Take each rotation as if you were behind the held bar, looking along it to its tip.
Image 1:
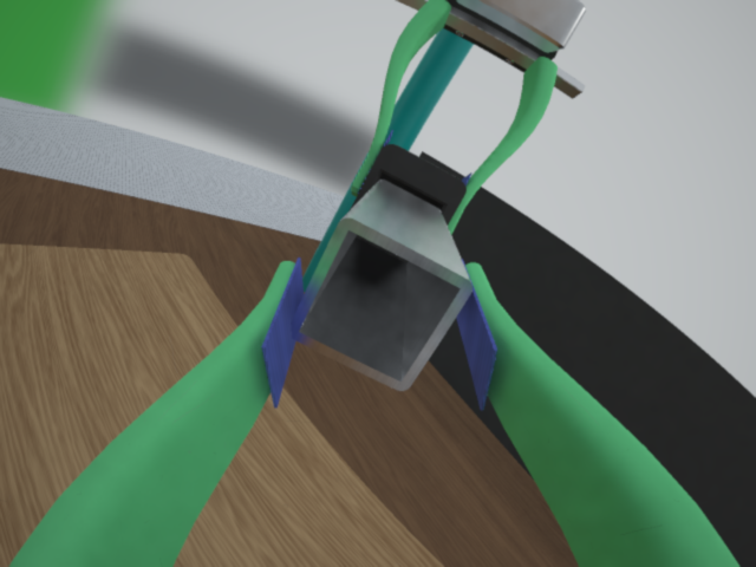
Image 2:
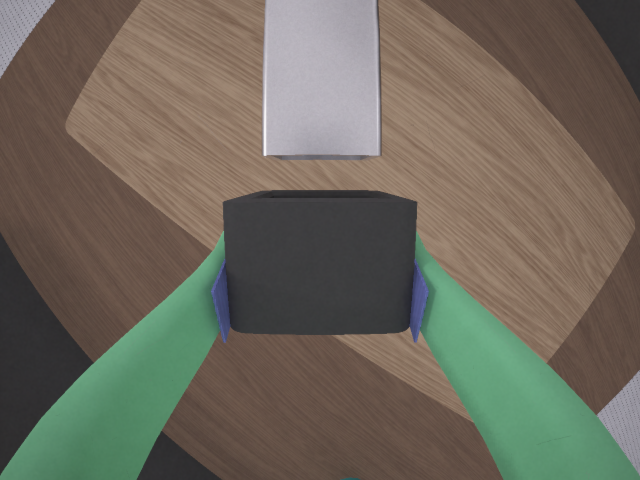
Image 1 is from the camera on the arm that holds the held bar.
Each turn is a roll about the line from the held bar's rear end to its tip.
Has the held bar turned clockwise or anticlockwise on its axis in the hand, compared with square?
clockwise

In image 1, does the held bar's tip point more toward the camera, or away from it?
away
